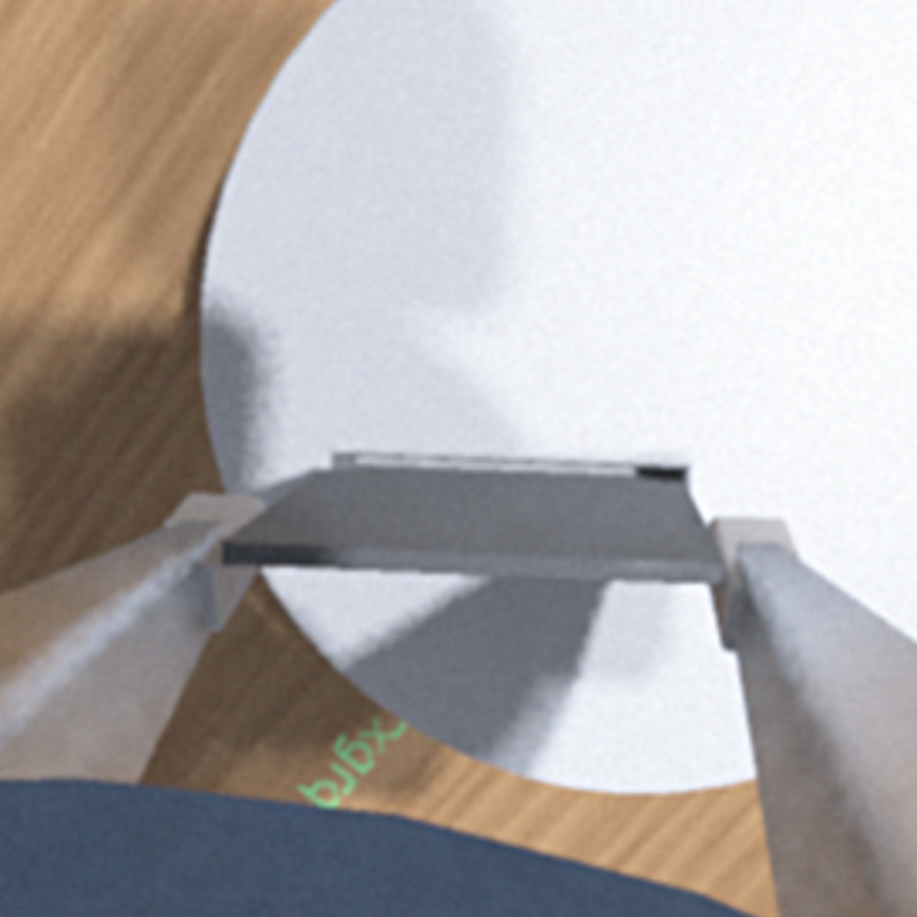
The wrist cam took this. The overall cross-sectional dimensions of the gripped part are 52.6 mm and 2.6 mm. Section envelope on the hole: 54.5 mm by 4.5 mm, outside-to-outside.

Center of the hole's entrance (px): [508, 475]
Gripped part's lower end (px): [505, 483]
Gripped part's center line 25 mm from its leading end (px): [492, 515]
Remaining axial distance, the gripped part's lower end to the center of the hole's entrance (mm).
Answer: Unclear when looking along the axis: roughly 0 to 13 mm. A look from the side would help.
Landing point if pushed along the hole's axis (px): [508, 475]
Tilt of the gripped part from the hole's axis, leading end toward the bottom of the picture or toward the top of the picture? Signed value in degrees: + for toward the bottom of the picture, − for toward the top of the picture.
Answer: 0
